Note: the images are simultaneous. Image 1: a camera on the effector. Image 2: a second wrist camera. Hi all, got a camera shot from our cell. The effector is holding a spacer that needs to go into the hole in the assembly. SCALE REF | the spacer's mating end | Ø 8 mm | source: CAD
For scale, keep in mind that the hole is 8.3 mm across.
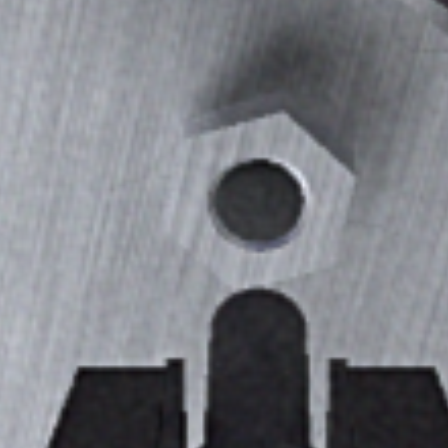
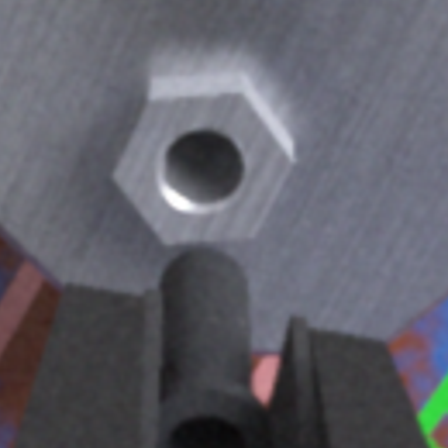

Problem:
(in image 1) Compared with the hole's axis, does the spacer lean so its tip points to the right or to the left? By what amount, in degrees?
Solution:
0°

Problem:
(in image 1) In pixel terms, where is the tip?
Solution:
(258, 332)

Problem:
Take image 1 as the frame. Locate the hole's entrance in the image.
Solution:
(259, 203)

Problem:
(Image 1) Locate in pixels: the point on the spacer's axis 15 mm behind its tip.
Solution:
(257, 420)

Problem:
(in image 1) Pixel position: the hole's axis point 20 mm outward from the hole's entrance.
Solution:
(259, 296)

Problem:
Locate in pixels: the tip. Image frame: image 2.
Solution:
(203, 288)

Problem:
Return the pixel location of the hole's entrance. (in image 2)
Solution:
(203, 169)

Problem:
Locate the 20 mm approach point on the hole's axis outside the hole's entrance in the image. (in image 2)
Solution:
(203, 255)

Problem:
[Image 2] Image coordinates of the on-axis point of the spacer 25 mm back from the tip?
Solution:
(205, 433)

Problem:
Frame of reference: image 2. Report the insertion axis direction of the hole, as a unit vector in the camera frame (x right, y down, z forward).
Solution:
[0.00, -0.46, 0.89]

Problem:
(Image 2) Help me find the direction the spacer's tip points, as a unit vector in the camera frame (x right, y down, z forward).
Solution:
[-0.01, -0.46, 0.89]

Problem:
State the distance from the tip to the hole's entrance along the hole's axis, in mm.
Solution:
27 mm

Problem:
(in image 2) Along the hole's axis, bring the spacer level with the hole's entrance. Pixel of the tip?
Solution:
(203, 169)

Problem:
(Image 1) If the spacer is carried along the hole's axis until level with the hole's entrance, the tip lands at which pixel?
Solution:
(259, 203)

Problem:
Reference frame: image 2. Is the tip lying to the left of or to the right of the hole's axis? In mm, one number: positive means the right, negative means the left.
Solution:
0
